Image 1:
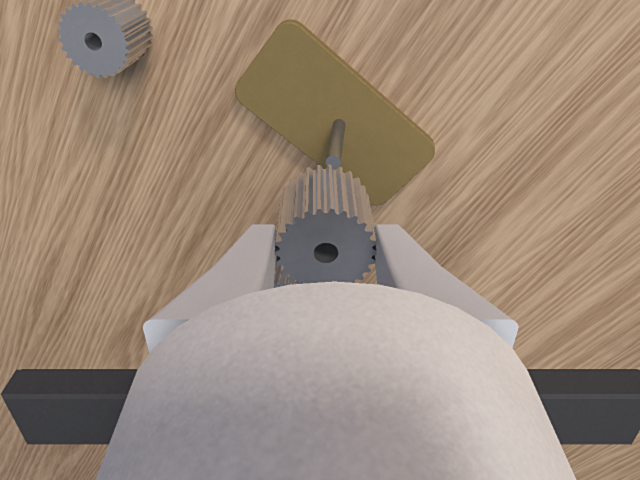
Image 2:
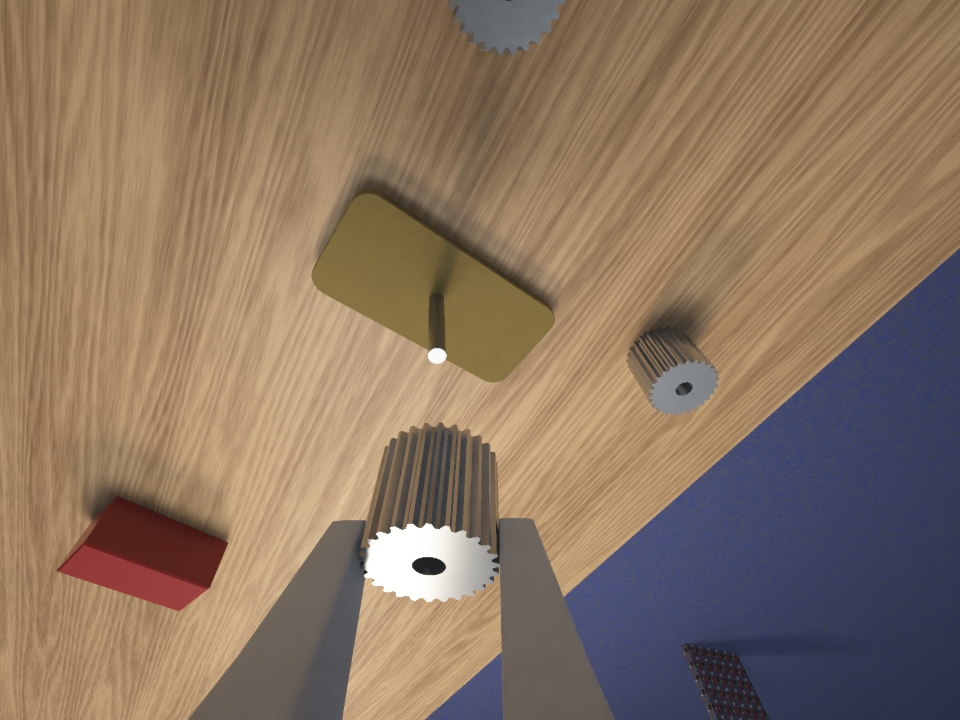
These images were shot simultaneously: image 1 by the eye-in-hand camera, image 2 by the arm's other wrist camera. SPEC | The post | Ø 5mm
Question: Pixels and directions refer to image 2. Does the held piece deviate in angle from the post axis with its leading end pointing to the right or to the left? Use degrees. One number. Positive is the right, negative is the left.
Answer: 6

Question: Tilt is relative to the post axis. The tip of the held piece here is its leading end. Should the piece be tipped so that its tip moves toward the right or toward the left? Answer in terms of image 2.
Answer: Its tip should move toward the left.

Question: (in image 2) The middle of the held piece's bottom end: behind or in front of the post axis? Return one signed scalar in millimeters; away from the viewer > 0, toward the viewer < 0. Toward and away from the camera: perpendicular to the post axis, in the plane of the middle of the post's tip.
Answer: 4.1

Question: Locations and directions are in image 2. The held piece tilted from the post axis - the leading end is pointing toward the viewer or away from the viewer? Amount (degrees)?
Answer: Toward, 1°

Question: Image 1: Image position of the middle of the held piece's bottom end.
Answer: (324, 205)

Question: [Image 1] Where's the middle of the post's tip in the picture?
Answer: (333, 162)

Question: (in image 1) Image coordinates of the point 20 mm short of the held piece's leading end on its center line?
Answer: (325, 246)

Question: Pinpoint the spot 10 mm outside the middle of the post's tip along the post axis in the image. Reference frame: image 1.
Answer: (330, 176)

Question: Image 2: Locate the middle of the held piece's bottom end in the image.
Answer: (439, 464)

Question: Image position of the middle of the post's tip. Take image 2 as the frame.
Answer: (437, 355)

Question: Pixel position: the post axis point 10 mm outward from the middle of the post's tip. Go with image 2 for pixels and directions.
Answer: (437, 377)

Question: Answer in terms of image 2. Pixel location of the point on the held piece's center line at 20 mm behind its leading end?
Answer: (430, 550)

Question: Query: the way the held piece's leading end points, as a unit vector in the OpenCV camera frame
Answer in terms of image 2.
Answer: [0.02, -0.58, 0.81]

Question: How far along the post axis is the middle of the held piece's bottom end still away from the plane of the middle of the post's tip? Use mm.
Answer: 35.5 mm

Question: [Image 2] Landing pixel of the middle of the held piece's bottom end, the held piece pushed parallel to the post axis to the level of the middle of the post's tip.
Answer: (438, 368)

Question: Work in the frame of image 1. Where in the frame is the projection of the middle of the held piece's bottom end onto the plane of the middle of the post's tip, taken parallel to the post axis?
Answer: (333, 151)

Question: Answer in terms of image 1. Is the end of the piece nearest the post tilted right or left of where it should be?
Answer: left

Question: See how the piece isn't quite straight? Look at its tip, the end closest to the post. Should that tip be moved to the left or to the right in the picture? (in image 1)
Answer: Right

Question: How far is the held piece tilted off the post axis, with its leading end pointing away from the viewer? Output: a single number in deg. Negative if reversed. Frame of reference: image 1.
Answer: 1
